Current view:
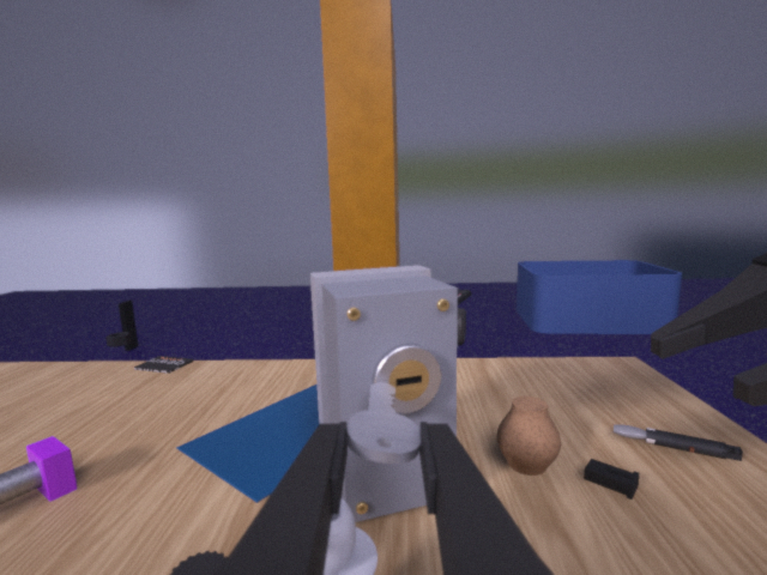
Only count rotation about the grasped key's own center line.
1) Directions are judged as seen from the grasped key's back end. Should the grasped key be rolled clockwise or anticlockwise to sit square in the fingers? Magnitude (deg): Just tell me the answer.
Anticlockwise, 9°

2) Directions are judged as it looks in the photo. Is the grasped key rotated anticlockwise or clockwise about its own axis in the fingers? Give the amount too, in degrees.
Clockwise, 9°
